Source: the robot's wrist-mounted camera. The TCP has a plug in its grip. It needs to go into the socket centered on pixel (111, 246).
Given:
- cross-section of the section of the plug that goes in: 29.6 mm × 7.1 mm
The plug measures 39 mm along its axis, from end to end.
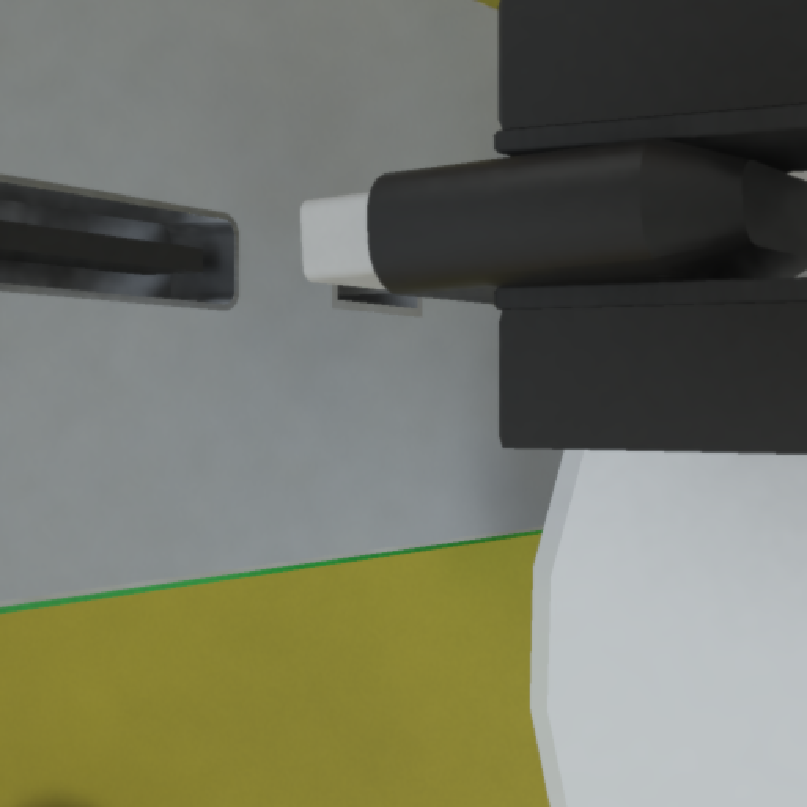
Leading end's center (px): [397, 253]
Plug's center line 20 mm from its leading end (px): [586, 234]
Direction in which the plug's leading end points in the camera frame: [-0.90, 0.05, 0.43]
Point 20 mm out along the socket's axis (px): [307, 233]
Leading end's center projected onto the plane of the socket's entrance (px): [307, 259]
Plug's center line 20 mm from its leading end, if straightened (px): [585, 242]
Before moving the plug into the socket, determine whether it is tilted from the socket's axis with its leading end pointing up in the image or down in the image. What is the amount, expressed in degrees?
2° down
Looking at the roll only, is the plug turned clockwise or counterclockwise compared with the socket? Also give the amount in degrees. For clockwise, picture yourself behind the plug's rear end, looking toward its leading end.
1° counterclockwise
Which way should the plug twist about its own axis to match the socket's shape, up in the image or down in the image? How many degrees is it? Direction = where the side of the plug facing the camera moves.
1° up
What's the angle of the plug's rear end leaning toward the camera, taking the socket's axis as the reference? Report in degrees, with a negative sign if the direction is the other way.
-1
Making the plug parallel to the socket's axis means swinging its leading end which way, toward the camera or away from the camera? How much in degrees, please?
1° away
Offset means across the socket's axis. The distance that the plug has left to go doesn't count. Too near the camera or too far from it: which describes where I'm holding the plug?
Too far from it.
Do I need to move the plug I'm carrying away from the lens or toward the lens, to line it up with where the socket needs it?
I need to move it toward the lens.
